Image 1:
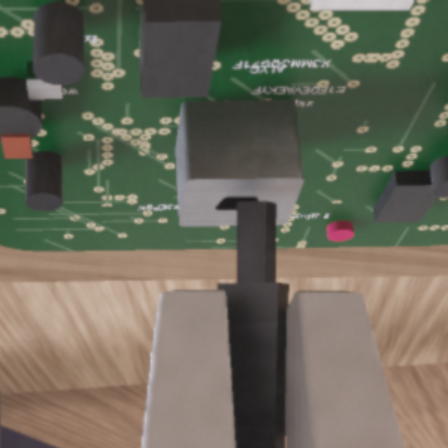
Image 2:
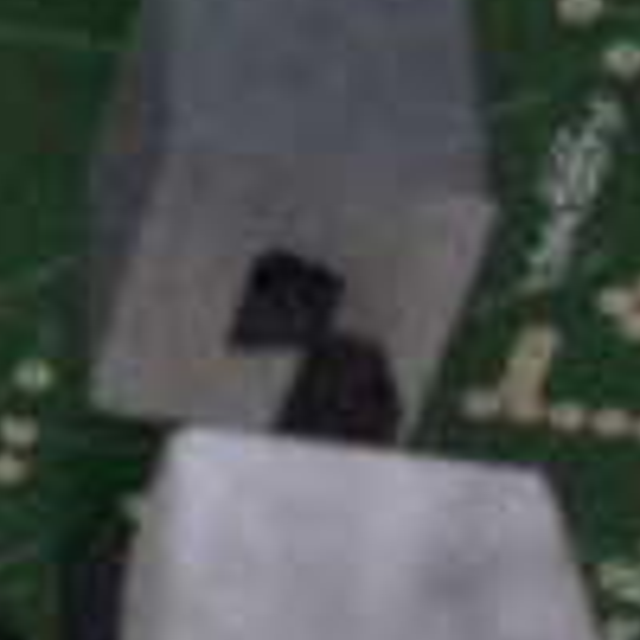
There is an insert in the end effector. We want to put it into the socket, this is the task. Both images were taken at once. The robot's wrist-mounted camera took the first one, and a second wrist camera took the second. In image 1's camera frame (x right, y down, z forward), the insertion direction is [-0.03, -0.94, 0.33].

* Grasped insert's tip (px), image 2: [361, 378]
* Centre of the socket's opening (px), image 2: [288, 307]
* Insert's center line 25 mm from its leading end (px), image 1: [252, 439]
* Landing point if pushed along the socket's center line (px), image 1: [253, 191]
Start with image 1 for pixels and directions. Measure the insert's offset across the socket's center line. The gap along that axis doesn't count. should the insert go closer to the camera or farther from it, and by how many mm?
farther from the camera, 2 mm
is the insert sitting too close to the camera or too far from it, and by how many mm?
too close to the camera, 2 mm
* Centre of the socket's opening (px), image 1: [239, 203]
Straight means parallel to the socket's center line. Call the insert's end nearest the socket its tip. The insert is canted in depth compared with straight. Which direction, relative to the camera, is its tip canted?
Toward the camera
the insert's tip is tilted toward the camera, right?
yes
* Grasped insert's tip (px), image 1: [254, 202]
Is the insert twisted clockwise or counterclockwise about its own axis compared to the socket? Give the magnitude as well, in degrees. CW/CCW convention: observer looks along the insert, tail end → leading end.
Counterclockwise, 27°
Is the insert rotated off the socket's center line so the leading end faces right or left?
Right
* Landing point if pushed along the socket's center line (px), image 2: [358, 343]
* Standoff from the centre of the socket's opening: 1 mm
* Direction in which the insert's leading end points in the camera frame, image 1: [0.00, -1.00, -0.03]
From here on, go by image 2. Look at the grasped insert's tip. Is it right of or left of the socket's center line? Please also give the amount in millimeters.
Right, 2 mm
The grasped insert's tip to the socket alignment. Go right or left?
Left
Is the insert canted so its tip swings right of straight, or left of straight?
Right
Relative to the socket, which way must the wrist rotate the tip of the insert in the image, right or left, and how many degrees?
Left, 20 degrees
